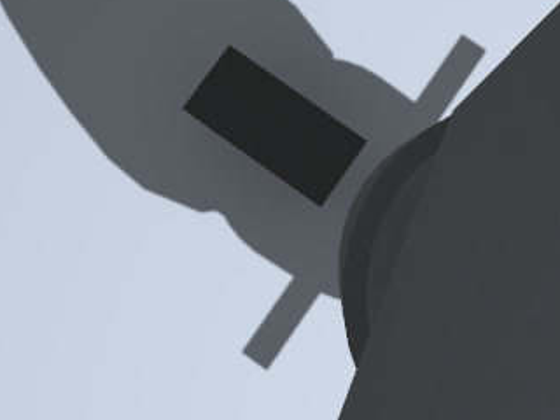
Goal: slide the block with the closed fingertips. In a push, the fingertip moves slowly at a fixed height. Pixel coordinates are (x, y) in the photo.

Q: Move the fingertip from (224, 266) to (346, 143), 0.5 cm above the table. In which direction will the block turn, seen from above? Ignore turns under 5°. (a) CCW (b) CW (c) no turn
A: a
